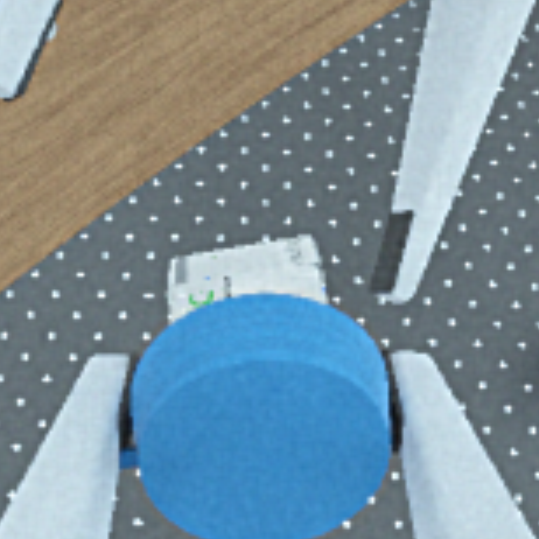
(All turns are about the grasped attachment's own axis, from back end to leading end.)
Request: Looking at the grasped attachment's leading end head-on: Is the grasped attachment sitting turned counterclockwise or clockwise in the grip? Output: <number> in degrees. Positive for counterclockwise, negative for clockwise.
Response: -9
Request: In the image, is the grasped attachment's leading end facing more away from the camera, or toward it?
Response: Away
